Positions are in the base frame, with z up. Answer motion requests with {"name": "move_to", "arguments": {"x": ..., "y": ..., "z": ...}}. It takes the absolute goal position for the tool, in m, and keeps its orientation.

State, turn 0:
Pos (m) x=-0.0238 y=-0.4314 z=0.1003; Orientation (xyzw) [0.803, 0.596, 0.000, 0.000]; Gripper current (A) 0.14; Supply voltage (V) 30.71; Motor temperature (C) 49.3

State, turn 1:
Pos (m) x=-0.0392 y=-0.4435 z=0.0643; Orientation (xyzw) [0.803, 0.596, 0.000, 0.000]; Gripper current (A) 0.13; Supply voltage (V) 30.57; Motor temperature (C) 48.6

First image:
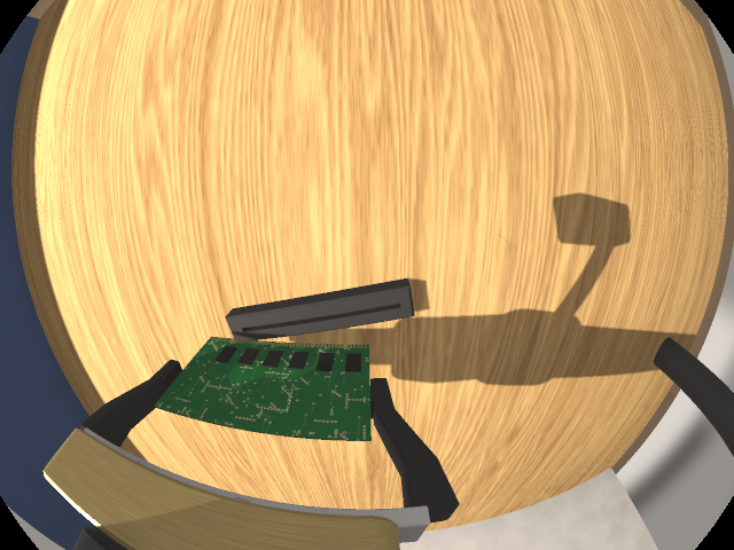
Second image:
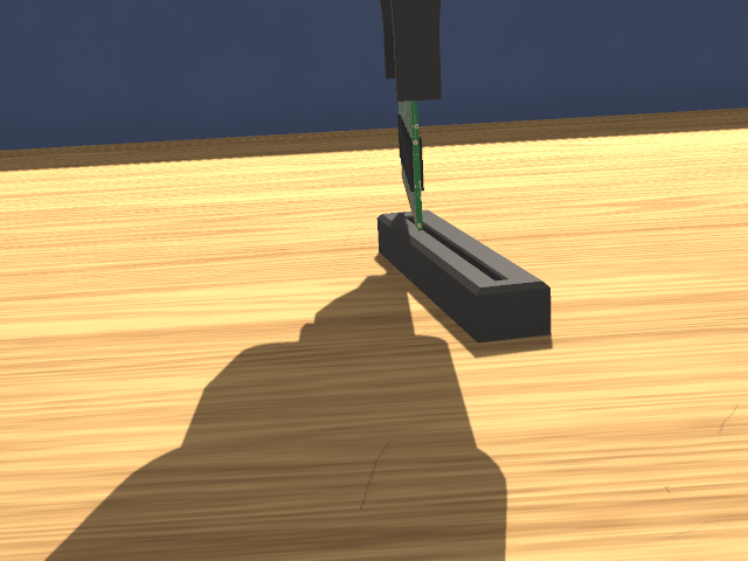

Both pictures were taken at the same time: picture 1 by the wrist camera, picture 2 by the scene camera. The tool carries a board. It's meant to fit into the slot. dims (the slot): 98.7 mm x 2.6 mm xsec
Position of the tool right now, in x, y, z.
x=-0.0392 y=-0.4435 z=0.0643
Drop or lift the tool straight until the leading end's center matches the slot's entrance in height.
{"name": "move_to", "arguments": {"x": -0.0392, "y": -0.4435, "z": 0.0540}}
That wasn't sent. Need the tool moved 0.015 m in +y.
{"name": "move_to", "arguments": {"x": -0.0392, "y": -0.4285, "z": 0.0643}}
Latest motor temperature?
48.6 C
